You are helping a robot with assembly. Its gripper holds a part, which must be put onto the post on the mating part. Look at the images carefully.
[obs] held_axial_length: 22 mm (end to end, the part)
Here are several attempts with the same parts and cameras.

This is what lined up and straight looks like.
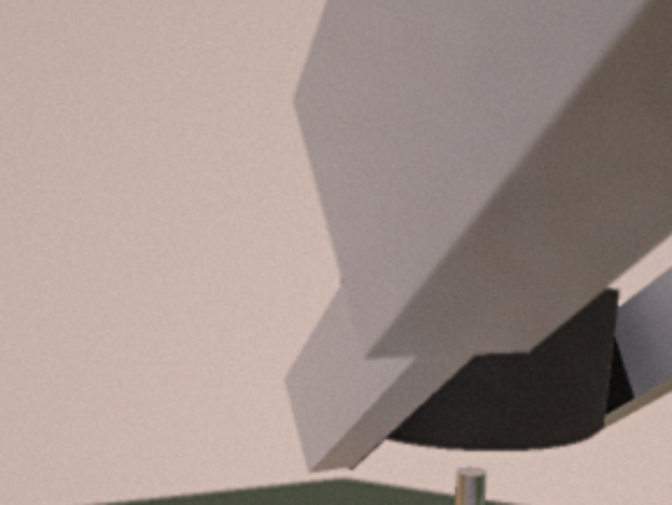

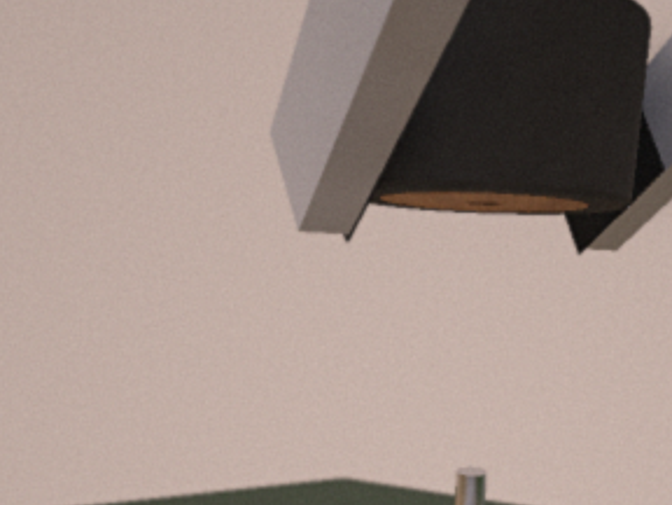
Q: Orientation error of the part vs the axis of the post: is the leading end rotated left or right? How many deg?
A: 0°

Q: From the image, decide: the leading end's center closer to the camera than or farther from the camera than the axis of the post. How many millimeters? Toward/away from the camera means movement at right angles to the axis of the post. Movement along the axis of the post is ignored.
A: Closer, 0.1 mm

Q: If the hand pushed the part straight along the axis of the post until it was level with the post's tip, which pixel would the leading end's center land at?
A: (472, 471)

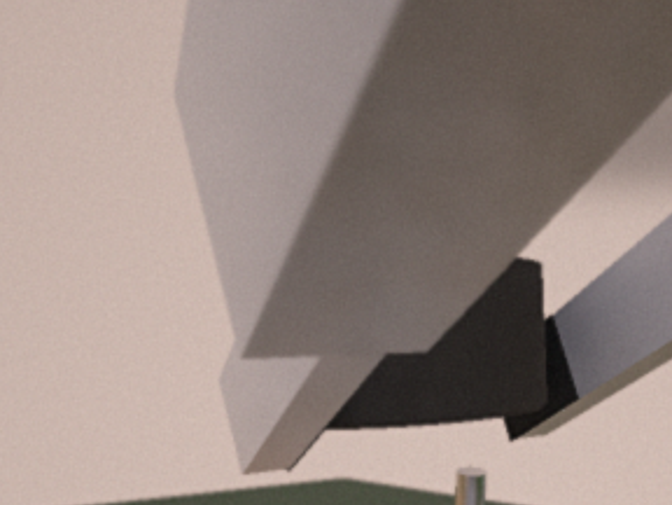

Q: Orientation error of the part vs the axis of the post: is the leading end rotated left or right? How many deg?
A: Right, 6°

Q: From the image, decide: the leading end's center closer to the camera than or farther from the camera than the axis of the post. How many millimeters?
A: Closer, 1.1 mm

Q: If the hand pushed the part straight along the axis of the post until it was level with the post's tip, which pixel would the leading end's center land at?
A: (416, 471)
